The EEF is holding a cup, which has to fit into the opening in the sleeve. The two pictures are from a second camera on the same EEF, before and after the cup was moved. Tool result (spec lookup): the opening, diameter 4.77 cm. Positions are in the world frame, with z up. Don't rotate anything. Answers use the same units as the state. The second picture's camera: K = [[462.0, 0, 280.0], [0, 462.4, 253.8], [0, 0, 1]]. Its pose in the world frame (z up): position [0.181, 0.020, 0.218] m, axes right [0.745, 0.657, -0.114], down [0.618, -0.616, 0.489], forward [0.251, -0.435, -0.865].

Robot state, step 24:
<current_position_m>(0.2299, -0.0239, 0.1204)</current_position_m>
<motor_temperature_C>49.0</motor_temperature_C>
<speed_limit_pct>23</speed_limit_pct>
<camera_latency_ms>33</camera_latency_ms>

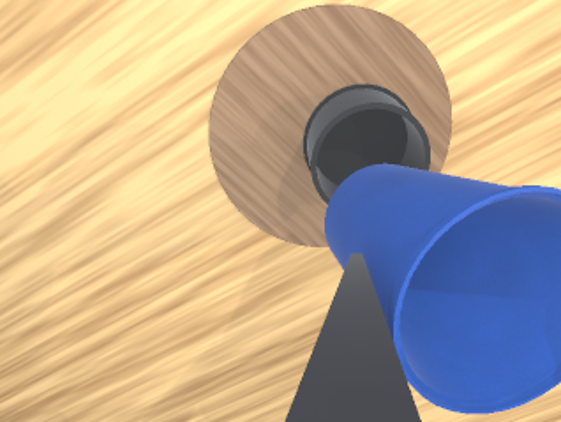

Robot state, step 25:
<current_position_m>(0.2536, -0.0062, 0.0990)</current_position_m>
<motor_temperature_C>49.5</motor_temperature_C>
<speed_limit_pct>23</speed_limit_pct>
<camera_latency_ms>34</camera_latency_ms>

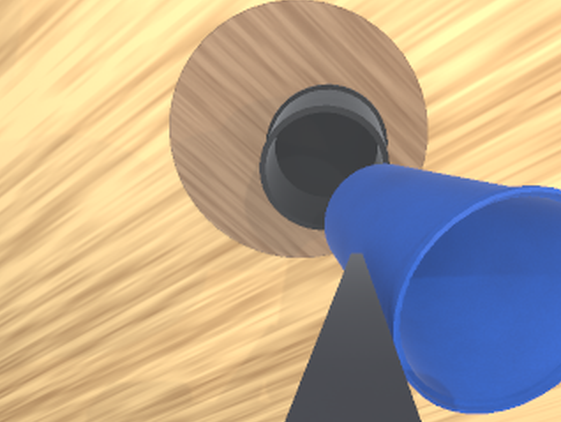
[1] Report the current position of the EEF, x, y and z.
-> (0.2536, -0.0062, 0.0990)
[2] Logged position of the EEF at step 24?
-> (0.2299, -0.0239, 0.1204)
